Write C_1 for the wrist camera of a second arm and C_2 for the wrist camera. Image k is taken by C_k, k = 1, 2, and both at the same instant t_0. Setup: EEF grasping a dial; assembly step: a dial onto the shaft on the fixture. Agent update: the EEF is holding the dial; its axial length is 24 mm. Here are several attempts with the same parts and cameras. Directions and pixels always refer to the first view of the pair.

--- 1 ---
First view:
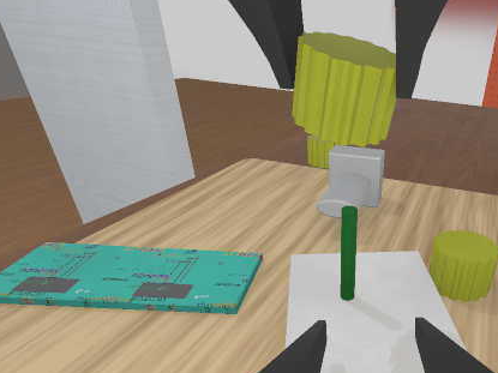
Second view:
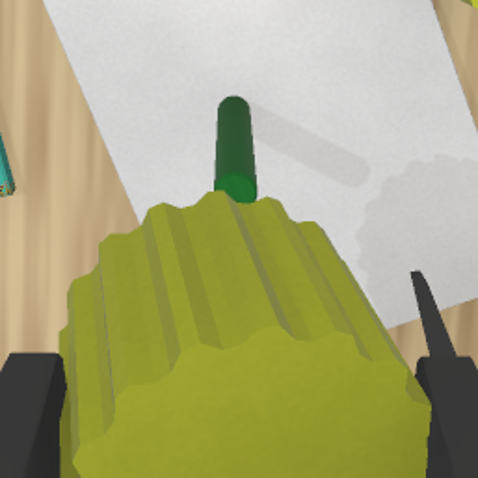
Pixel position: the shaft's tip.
(349, 208)

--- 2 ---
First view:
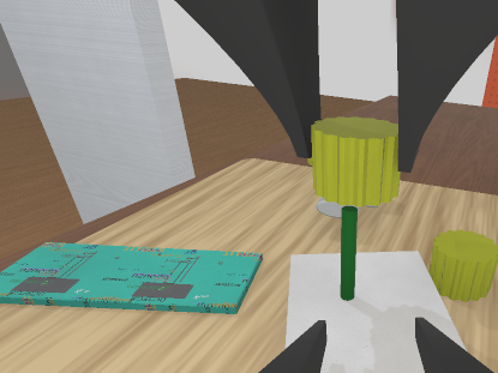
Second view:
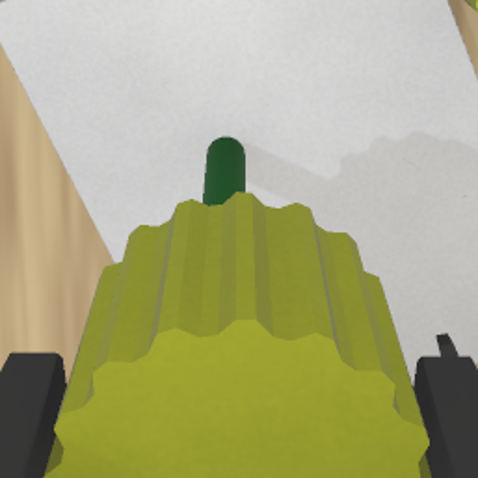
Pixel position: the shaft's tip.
(349, 208)

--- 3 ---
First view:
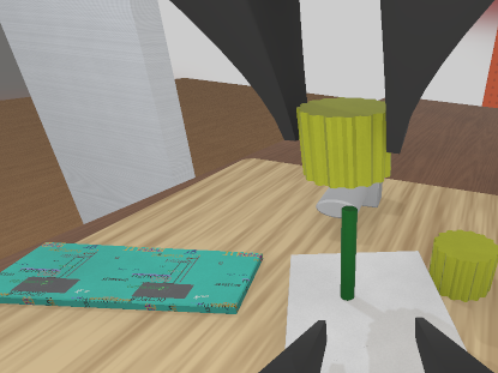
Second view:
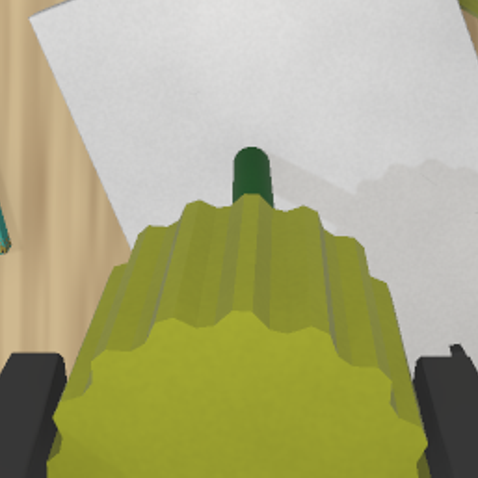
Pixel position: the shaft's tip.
(349, 208)

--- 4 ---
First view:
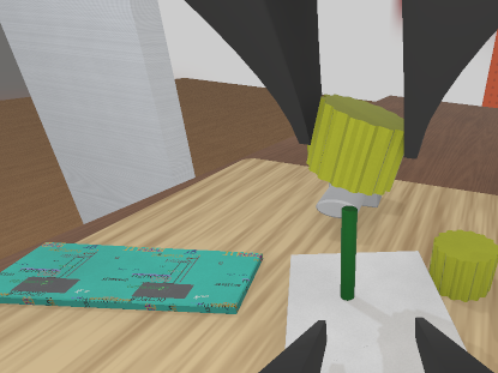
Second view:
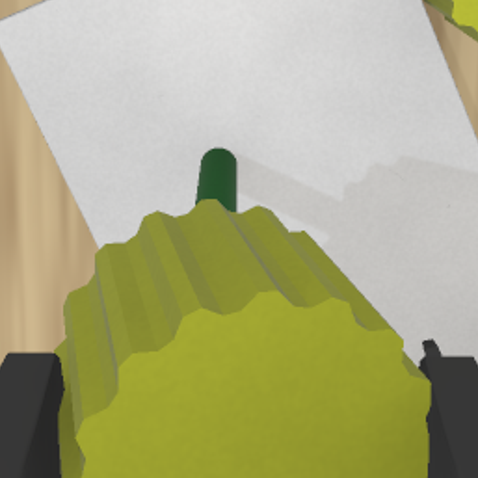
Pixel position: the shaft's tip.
(349, 208)
